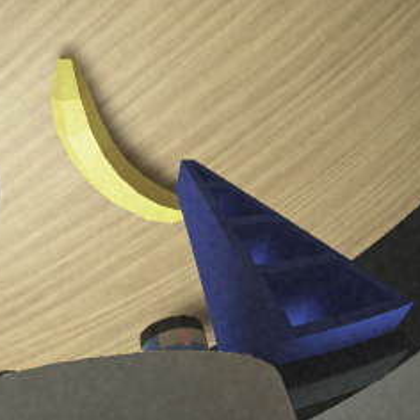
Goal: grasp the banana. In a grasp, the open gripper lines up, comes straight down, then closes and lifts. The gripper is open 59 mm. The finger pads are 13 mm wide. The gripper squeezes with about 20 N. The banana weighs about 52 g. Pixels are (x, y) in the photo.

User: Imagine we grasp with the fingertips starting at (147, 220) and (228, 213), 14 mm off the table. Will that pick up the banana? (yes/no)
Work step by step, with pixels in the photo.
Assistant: Way in: a finger hits the banana at (149, 219).
Answer: no
